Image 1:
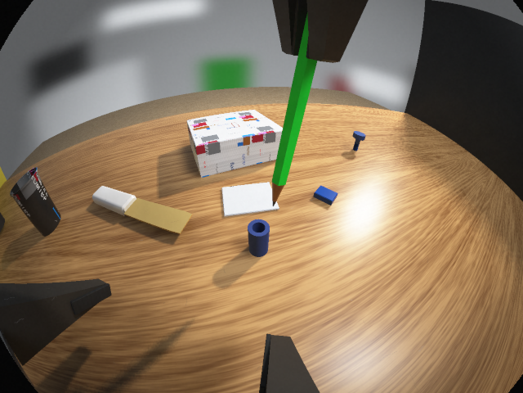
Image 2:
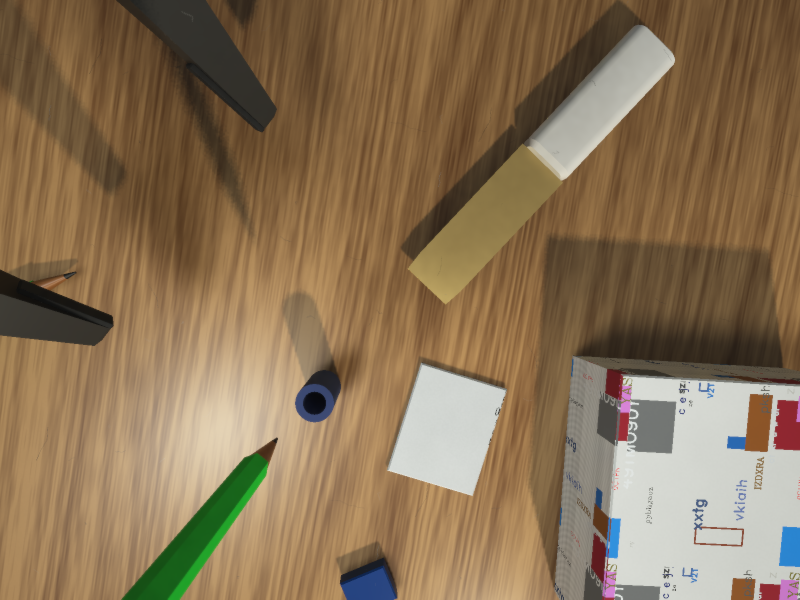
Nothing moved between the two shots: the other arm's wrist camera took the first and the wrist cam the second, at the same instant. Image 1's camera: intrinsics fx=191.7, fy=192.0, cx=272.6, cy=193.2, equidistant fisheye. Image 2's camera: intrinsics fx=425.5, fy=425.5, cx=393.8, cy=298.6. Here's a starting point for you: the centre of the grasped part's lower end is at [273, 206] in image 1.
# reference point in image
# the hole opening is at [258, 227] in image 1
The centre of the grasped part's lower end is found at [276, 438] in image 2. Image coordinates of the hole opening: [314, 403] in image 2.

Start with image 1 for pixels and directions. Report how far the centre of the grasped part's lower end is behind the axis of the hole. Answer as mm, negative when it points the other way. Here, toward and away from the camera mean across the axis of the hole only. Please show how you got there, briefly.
Image 1: leading end at [273, 206], hole at [258, 227]
Image 2: leading end at [276, 438], hole at [314, 403]
Let g be the gap along the axis, d the offset away from image 1's camera, and s the offset to the right in image 1
s ≈ 7.6 mm
In image 1 it looks 11.2 mm out along the axis: 0.63 g + 0.77 d - 0.04 s = 11.2
In image 2 it looks -4.4 mm across the axis (right is positive): 1.0 d - 0.03 s = -4.4
Solving: g = 23.4 mm, d = -4.2 mm
Answer: -4.2

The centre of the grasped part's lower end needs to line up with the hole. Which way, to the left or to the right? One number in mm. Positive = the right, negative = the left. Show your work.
Leading end at [273, 206], hole at [258, 227]
Gap along the axis ≈ 23.2 mm
Pushed straight in, it lands at [270, 233]
Its miss has a component of 12.3 px to the right
Scale that way ≈ 1.63 px/mm
Offset = 12.3 / 1.63 = 7.5 mm
Answer: -7.5

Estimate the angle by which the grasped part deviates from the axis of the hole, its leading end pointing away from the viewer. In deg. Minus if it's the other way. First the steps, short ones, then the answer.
If it were straight, the grasped part would be seen about 46° from end-on
It's seen about 45° from end-on
Its back end leans 46 - 45 = 1° toward the viewer, so its leading end points away from the viewer
Answer: +1

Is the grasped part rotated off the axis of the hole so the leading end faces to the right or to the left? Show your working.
Leading end at [273, 206]
50 mm back along its center line: [295, 112]
If it were straight, that would be at [281, 109]
The difference has a component of 13.5 px to the right
At about 2.67 px/mm, that's 13.5 / 2.67 = 5.1 mm
Its back end leans asin(5.1 / 50) = 6° that way, so its leading end points to the left
Answer: left

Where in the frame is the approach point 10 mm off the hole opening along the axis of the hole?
[258, 216]

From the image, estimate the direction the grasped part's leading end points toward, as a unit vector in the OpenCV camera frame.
[-0.16, 0.73, 0.67]

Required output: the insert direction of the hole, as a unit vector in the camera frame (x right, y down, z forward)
[-0.06, 0.76, 0.65]

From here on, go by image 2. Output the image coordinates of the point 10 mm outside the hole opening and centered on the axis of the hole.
[309, 411]

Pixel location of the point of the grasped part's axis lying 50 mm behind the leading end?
[187, 553]

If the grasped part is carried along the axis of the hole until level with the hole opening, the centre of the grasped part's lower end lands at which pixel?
[293, 414]
